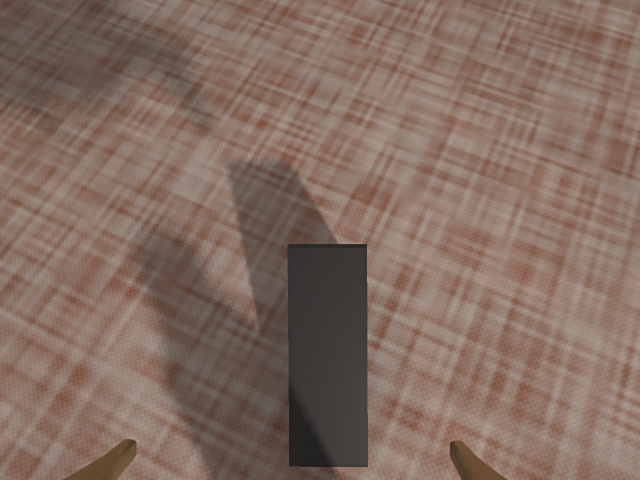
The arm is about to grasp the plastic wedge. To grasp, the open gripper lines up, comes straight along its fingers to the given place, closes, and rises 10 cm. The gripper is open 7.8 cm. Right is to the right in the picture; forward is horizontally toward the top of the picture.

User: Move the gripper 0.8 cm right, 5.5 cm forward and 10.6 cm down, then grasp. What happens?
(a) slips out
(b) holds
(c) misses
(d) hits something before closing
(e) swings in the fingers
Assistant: b

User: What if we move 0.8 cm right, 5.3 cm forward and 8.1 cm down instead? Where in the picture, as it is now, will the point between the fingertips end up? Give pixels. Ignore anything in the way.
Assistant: (327, 330)

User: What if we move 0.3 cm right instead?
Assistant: (303, 448)
